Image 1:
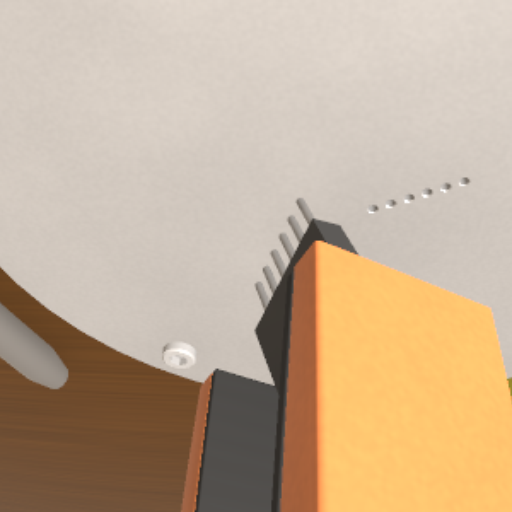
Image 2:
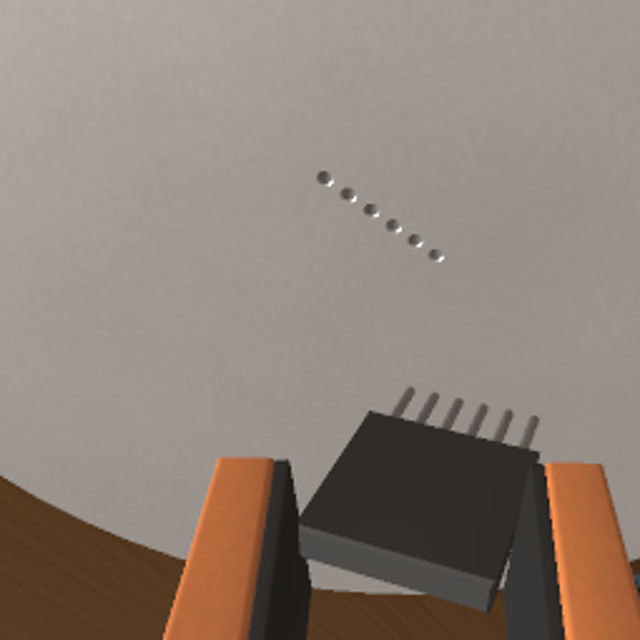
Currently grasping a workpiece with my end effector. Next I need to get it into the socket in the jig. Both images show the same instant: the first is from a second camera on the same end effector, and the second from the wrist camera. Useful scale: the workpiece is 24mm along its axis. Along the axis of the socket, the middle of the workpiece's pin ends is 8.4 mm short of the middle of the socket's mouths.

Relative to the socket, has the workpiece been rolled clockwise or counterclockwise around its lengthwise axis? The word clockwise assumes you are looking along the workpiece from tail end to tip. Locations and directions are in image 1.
Counterclockwise

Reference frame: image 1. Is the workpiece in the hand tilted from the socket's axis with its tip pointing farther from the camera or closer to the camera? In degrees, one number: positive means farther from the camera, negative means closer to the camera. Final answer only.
8
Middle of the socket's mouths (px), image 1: (418, 195)
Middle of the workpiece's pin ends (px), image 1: (278, 244)
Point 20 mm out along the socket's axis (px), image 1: (435, 316)
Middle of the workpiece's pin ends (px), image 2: (471, 405)
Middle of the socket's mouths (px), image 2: (382, 218)
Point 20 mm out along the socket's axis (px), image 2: (365, 376)
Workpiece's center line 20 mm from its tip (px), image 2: (405, 537)
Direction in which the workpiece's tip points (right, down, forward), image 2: [0.34, -0.58, 0.74]
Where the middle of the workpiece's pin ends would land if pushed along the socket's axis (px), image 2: (470, 345)
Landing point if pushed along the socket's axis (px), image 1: (281, 198)

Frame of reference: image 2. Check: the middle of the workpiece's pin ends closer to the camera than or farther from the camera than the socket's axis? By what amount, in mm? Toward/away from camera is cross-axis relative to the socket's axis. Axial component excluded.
Farther, 15.3 mm

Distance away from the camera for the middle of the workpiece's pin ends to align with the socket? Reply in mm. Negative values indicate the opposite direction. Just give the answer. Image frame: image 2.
-15.3
